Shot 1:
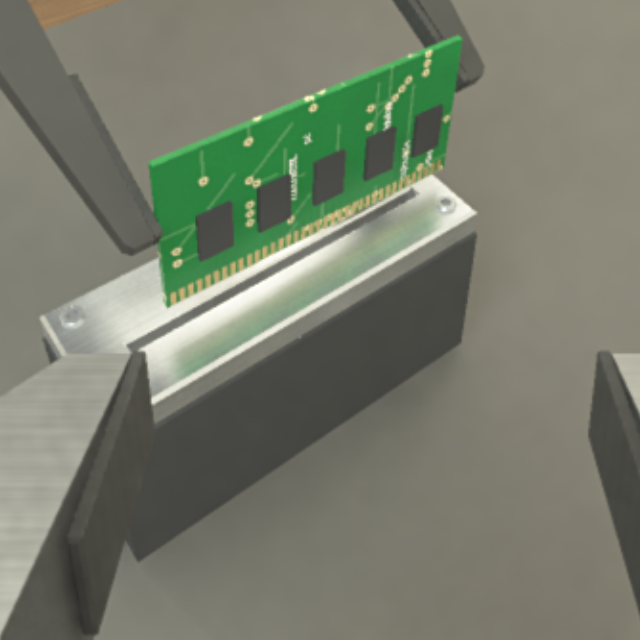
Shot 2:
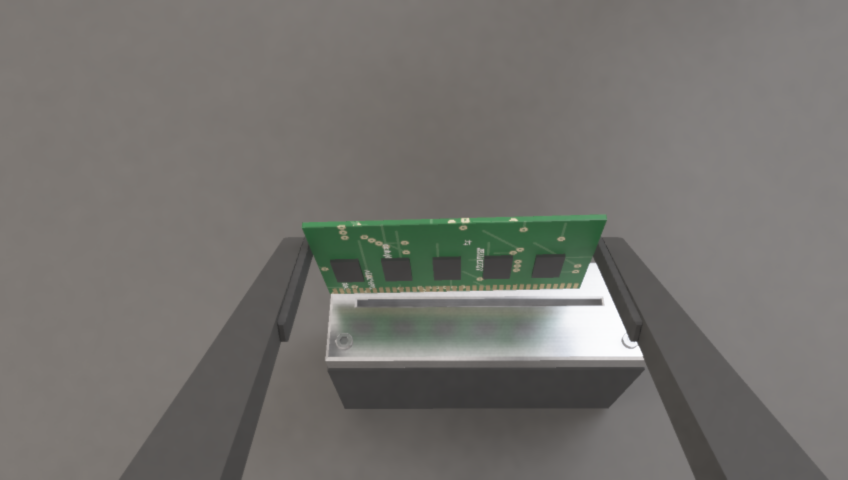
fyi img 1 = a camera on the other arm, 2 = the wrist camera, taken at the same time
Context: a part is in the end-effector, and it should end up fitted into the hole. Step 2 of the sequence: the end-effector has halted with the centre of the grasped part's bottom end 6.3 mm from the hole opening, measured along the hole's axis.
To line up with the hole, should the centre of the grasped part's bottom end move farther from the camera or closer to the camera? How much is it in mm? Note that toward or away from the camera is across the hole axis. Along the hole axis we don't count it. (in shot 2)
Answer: 0.0 mm
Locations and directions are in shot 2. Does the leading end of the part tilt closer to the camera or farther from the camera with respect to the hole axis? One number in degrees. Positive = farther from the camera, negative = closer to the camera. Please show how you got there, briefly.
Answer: If it were straight, the part would be seen about 26° from end-on
It's seen about 26° from end-on
Its back end leans 26 - 26 = 0°
Answer: 0
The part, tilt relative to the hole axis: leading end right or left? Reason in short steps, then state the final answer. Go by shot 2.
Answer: Leading end at (453, 289)
30 mm back along its center line: (453, 239)
If it were straight, that would be at (457, 239)
The difference has a component of 4.5 px left
At about 3.84 px/mm, that's 4.5 / 3.84 = 1.2 mm
Its back end leans asin(1.2 / 30) = 2° that way, so its leading end points right
Answer: right
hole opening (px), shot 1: (284, 261)
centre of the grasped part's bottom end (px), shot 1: (316, 230)
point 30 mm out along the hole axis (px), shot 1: (280, 165)
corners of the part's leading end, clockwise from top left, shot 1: (170, 300), (434, 167), (438, 171), (174, 305)
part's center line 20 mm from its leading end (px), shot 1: (319, 163)
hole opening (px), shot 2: (479, 301)
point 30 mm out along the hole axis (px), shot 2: (487, 254)
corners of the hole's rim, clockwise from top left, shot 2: (359, 298), (599, 297), (600, 304), (359, 305)
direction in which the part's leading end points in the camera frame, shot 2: [0.05, 0.51, 0.86]
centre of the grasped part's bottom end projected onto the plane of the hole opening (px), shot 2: (453, 298)
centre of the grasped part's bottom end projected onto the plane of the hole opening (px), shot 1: (316, 248)
